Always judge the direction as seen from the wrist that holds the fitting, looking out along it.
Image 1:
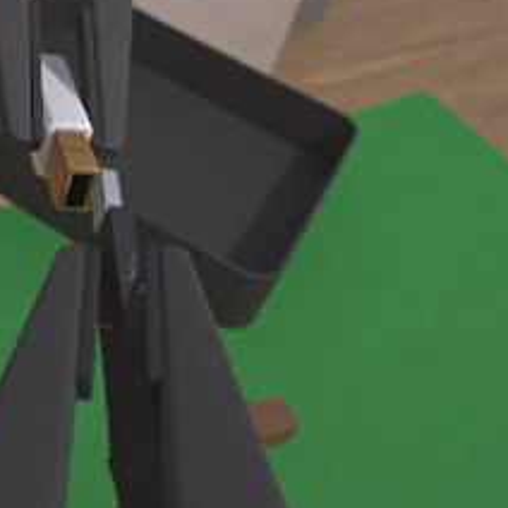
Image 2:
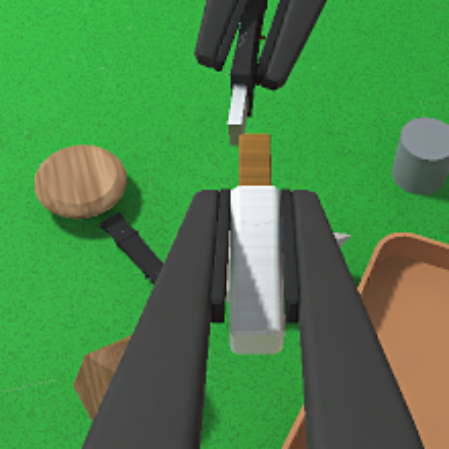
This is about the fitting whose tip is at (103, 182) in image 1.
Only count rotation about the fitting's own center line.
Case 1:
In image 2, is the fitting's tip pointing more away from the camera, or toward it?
toward

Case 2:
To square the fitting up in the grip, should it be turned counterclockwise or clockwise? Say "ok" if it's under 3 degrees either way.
counterclockwise
